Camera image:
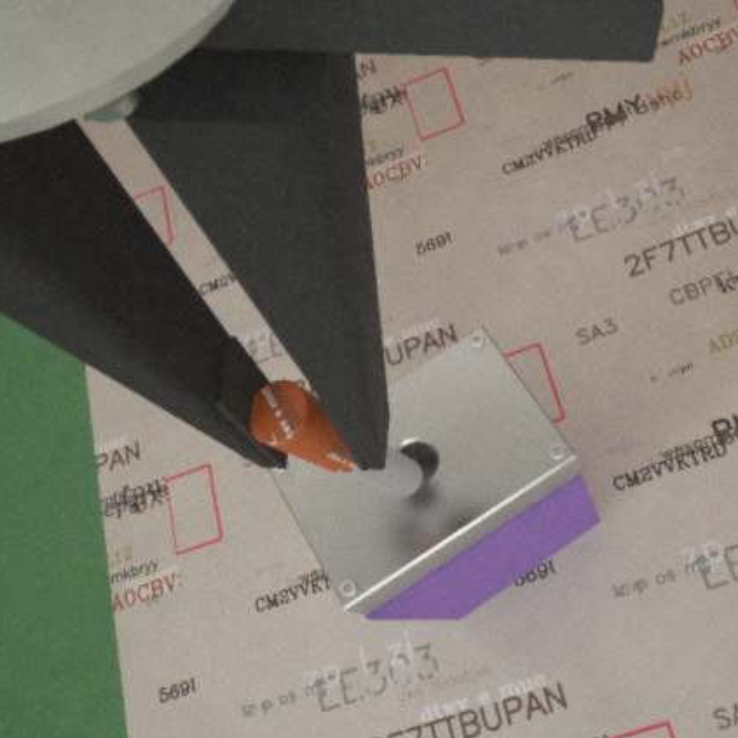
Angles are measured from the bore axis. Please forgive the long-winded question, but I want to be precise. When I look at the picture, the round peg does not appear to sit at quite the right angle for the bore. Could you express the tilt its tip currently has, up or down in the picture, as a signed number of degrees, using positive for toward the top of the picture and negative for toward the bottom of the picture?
+4°
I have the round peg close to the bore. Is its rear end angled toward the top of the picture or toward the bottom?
Bottom
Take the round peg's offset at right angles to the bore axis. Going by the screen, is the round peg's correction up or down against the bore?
The correction is up on the screen.
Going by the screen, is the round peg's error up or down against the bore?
The error is down on the screen.
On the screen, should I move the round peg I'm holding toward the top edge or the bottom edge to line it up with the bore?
top
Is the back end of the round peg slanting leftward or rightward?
It slants leftward.
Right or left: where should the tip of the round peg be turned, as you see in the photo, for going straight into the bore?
left
